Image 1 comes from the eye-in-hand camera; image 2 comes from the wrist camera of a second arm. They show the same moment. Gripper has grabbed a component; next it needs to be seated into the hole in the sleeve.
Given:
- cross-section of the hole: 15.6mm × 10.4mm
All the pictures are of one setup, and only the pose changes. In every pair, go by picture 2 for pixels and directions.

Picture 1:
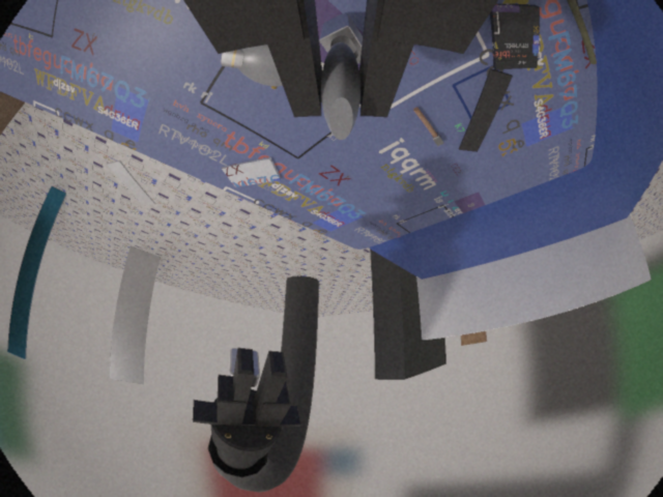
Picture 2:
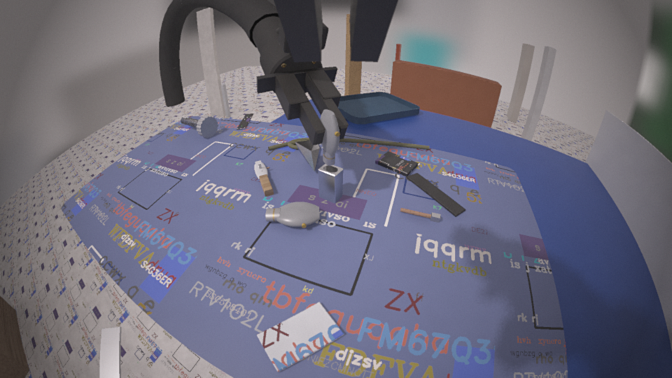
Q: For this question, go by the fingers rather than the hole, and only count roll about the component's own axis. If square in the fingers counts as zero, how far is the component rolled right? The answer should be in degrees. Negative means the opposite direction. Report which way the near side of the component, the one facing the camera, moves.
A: 0.0
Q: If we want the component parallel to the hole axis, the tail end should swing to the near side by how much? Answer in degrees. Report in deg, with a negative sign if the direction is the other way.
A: 0.0
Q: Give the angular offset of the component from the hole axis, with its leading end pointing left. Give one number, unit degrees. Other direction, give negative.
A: 0.0
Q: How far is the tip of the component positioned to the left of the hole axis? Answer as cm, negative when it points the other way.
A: 0.16
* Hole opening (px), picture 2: [330, 168]
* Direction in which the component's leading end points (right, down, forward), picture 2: [-0.01, 0.79, 0.61]

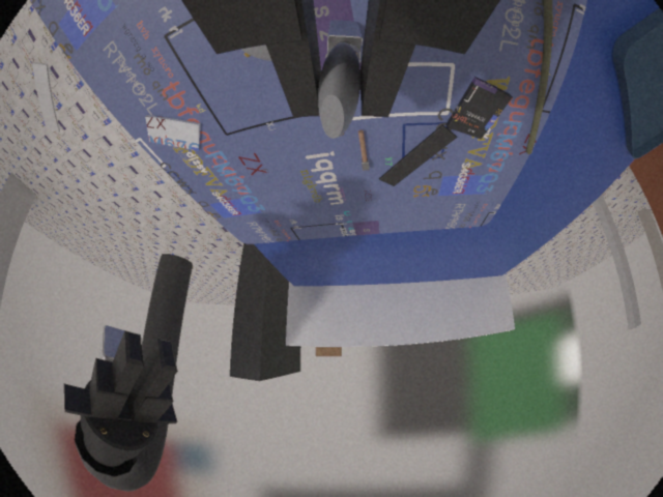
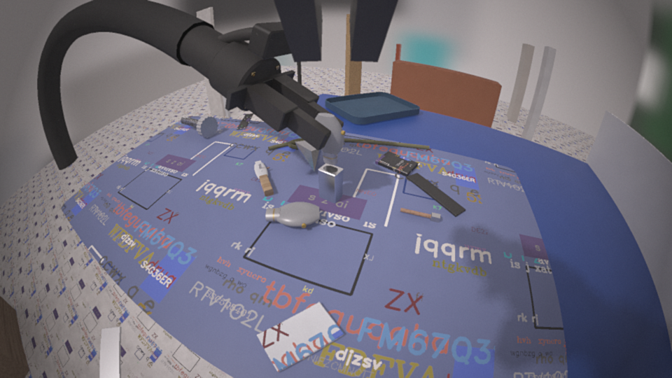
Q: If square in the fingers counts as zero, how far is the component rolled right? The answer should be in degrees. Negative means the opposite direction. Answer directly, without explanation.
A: -0.1
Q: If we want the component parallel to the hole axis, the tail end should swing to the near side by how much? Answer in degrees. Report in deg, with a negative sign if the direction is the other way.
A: -5.5
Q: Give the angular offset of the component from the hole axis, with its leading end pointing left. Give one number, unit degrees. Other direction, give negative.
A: -4.4
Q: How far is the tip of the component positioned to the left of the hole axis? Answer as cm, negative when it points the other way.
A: 0.00
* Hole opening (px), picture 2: [330, 168]
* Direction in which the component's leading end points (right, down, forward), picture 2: [0.06, 0.73, 0.68]

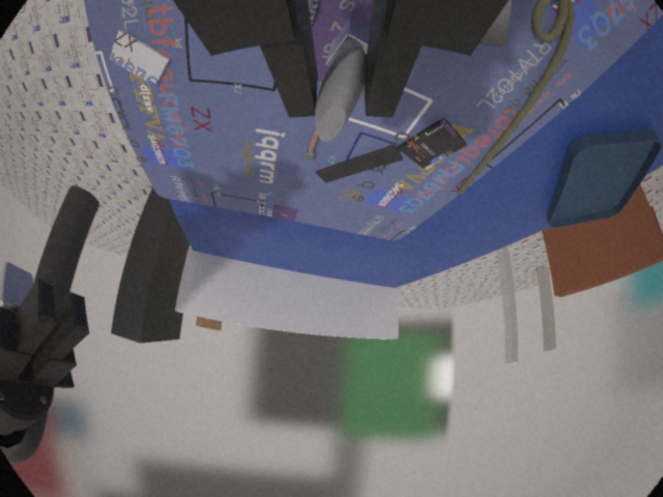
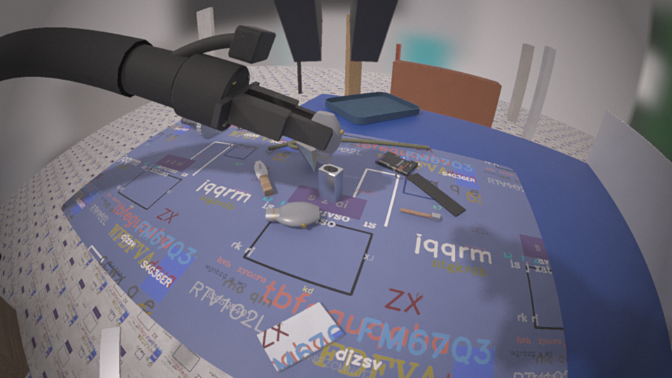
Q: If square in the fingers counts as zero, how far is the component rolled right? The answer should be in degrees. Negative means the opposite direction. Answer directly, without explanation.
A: -20.2
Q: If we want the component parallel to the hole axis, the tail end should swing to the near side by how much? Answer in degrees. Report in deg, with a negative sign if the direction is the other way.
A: -4.3
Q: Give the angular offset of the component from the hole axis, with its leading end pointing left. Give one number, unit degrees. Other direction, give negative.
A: 2.4
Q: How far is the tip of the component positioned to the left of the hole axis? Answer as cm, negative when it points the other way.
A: 0.64
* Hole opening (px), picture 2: [330, 168]
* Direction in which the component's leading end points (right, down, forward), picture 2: [-0.05, 0.75, 0.66]

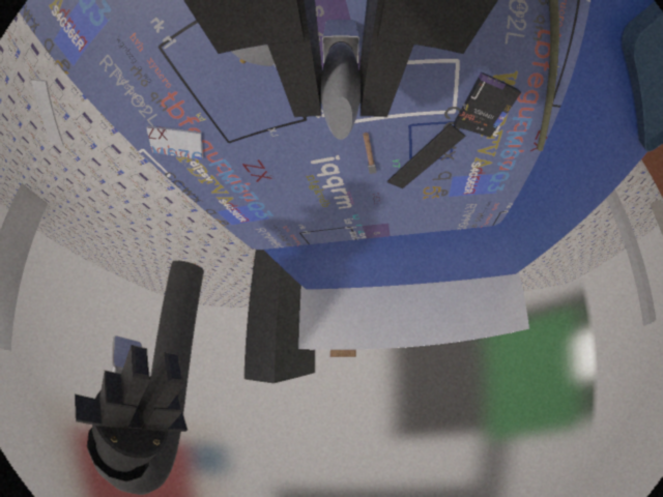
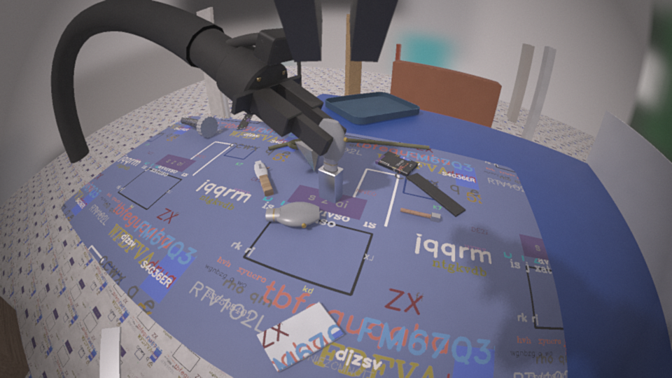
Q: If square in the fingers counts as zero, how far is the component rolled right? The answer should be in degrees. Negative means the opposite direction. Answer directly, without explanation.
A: 0.0
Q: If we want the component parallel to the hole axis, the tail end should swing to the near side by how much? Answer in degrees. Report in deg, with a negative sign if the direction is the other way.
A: 0.0
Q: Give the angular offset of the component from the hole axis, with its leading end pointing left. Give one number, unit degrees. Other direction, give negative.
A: 0.0
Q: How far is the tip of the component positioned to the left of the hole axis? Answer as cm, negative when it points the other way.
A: 0.00
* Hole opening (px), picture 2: [330, 168]
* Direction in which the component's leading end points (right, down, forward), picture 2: [-0.01, 0.79, 0.61]

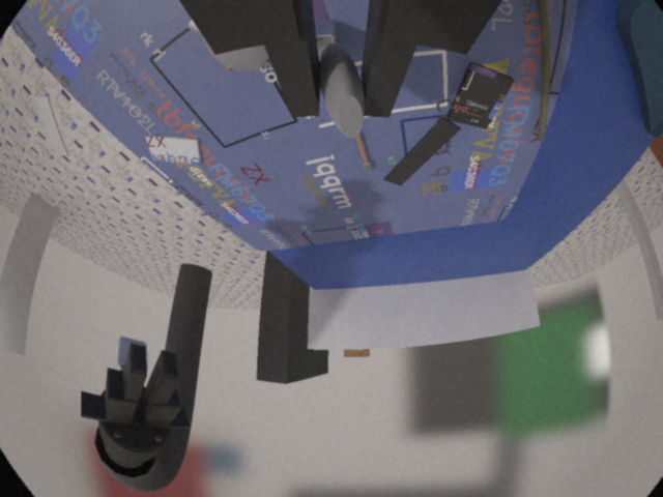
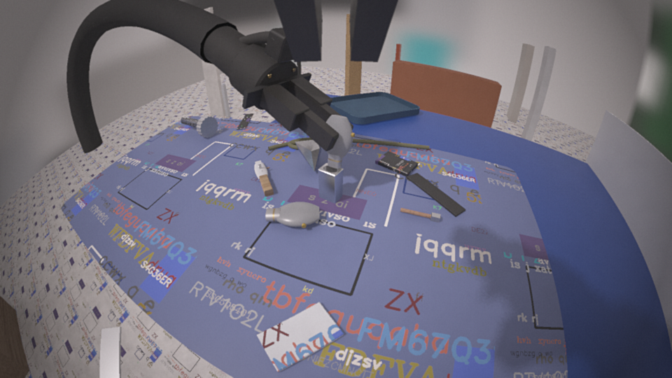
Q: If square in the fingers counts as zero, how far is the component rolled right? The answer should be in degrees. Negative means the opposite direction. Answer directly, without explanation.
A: 6.7
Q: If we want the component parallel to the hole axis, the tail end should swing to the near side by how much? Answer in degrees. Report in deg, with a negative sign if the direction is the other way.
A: 7.5
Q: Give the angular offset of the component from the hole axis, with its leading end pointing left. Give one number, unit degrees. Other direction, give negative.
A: 4.7
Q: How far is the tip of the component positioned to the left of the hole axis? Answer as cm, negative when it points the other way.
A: -0.37
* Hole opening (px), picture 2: [330, 168]
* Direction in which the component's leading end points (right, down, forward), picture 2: [-0.09, 0.86, 0.50]

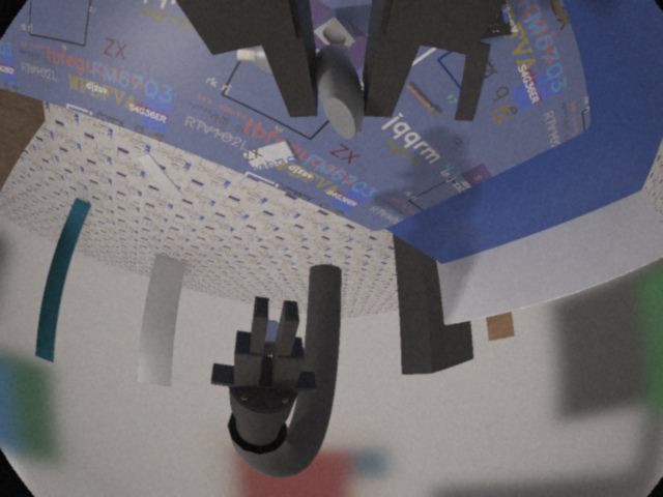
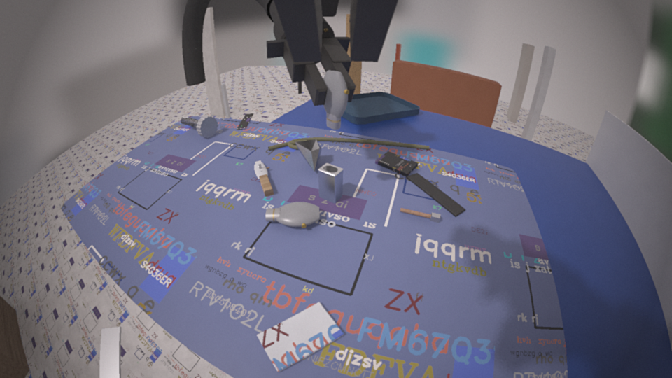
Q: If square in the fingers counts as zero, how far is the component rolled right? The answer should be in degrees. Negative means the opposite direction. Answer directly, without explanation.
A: 19.8
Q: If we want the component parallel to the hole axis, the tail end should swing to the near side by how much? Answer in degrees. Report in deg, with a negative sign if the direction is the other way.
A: 0.0
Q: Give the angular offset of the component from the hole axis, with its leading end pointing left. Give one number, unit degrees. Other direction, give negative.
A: 0.0
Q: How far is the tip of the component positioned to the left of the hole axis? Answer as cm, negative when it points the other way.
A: -0.26
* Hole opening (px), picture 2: [330, 168]
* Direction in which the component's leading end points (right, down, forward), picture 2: [-0.01, 0.79, 0.61]
